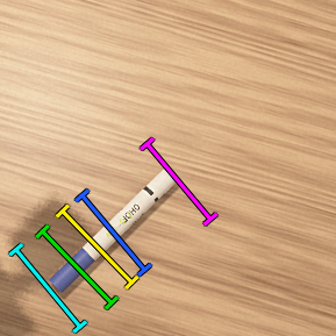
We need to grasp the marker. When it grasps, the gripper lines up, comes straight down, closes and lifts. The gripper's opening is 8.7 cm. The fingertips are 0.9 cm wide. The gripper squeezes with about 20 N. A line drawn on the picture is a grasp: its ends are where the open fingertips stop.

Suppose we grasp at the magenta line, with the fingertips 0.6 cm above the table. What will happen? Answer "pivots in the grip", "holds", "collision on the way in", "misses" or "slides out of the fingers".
holds
